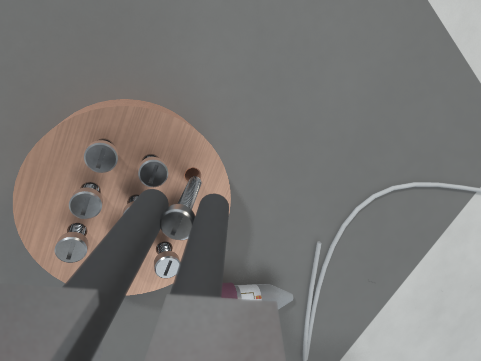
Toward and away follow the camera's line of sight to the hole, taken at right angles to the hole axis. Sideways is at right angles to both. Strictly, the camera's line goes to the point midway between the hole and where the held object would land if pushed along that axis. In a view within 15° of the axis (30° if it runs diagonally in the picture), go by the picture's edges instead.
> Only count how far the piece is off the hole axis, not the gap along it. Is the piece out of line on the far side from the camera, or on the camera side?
On the far side from the camera, 3 mm.
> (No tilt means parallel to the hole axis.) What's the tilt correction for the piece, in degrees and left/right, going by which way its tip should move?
16.3° left
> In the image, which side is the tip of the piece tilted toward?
Right
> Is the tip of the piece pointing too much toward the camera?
No
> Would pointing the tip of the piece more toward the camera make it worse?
No
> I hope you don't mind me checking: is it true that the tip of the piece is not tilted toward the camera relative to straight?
Yes
